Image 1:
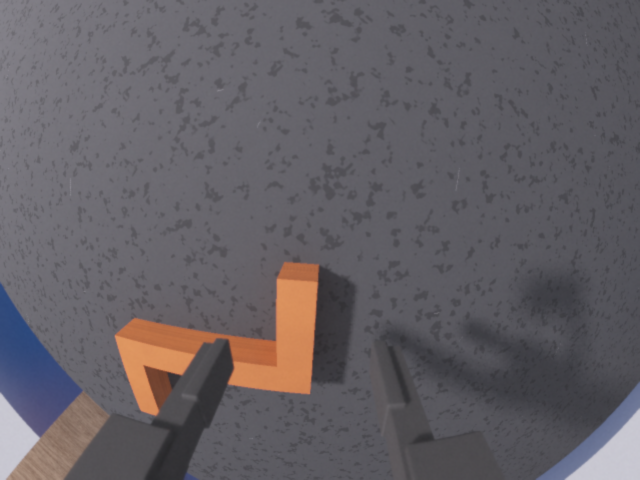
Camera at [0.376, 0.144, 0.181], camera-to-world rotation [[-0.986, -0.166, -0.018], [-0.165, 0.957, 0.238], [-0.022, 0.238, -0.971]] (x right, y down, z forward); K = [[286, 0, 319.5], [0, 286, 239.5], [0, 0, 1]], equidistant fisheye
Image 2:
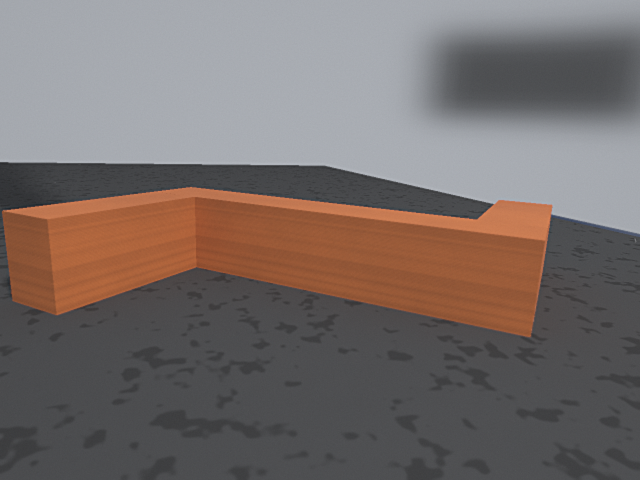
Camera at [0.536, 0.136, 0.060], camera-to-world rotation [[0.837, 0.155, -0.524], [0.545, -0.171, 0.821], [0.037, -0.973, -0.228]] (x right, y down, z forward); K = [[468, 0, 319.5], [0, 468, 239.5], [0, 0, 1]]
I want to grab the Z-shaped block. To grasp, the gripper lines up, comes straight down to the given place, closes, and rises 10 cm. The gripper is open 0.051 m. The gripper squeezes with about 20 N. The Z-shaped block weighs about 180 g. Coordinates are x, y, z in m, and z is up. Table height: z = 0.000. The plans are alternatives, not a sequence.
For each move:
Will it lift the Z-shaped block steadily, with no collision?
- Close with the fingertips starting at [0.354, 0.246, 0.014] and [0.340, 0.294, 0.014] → No.
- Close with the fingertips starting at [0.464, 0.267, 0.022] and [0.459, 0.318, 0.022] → Yes.
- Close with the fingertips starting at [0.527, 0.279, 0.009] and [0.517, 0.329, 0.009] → No.
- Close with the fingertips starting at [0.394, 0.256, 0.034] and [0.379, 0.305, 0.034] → No.
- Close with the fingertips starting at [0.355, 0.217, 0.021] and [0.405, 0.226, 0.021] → Yes.
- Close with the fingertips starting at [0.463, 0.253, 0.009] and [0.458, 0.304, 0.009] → Yes.
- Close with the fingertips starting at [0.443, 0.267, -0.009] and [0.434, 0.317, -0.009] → No.
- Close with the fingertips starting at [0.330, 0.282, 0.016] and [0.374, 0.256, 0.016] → No.
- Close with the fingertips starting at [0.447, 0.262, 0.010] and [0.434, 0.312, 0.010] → Yes.
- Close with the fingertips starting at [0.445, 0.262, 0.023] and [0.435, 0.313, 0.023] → Yes.
